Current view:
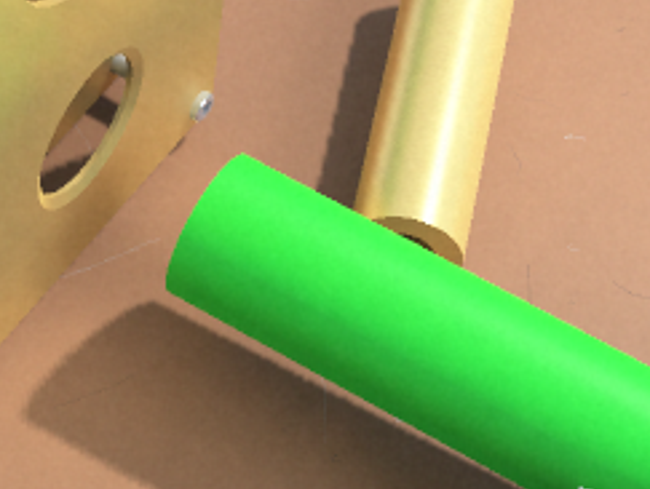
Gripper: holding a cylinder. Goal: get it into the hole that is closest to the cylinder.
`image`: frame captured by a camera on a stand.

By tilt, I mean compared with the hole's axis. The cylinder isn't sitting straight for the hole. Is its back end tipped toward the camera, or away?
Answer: Away

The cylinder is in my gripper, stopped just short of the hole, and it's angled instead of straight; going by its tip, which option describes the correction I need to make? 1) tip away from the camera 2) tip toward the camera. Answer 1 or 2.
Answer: 1

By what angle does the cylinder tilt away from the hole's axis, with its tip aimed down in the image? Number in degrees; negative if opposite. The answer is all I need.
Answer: 1

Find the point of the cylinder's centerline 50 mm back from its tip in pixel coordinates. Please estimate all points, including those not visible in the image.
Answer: [453, 356]

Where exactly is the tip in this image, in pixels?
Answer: [207, 223]

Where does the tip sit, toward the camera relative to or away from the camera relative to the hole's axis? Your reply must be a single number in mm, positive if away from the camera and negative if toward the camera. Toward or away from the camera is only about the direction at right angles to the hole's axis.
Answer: 11

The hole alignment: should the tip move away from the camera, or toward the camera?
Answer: toward

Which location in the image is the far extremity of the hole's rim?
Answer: [114, 142]

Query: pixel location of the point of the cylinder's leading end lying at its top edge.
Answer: [245, 154]

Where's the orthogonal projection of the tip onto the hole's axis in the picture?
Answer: [204, 191]

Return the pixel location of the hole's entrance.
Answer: [91, 129]

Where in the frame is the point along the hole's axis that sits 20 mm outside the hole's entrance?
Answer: [184, 180]

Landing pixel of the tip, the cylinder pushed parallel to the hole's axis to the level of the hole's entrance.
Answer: [96, 161]

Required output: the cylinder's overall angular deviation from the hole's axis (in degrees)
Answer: 3°
